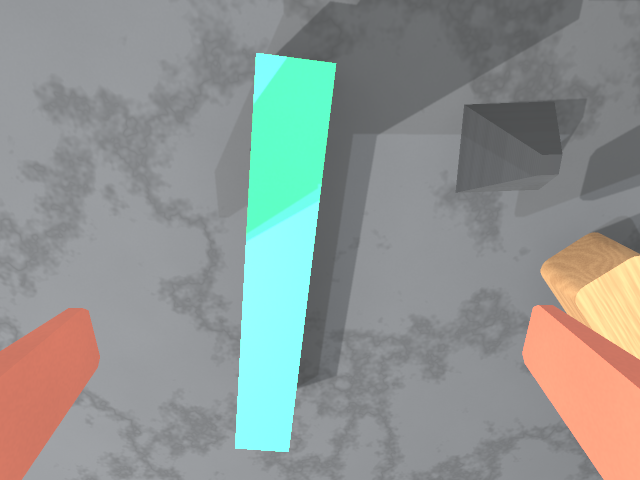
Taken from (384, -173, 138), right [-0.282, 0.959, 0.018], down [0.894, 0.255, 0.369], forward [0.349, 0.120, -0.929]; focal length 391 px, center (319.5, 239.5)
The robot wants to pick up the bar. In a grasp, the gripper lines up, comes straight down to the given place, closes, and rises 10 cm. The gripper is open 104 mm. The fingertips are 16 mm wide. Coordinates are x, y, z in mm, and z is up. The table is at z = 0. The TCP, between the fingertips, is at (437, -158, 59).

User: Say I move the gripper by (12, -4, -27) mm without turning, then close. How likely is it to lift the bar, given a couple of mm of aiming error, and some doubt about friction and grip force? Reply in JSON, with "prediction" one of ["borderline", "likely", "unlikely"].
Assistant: {"prediction": "borderline"}

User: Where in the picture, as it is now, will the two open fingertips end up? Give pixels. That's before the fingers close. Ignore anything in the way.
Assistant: (122, 311) and (453, 308)
